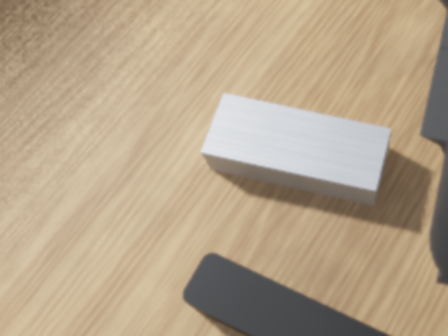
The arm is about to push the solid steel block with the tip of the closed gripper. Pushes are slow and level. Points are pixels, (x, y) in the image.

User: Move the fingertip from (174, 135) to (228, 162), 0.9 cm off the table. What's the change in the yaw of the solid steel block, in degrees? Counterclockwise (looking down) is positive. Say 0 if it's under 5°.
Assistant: 11
